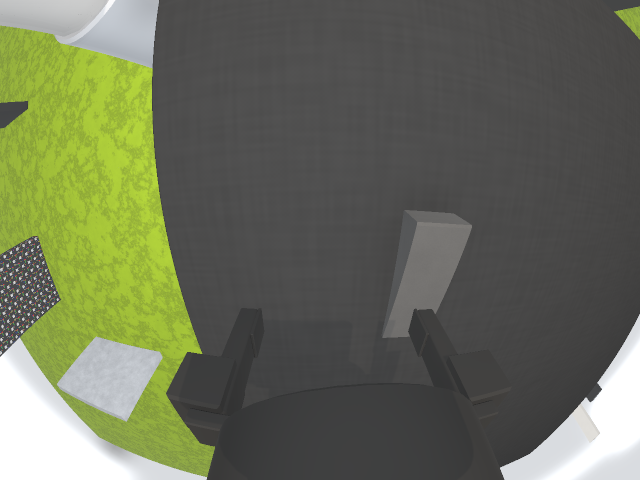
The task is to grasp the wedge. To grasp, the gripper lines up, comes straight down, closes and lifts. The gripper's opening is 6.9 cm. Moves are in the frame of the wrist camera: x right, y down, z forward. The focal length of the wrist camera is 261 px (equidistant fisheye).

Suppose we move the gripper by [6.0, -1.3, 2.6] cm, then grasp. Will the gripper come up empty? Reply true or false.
true
